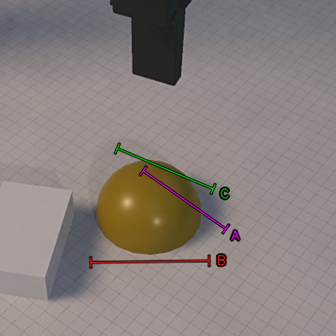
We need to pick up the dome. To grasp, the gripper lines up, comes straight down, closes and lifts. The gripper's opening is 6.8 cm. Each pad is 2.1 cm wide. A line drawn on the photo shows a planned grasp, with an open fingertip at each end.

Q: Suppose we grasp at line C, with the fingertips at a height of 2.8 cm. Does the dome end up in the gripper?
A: No
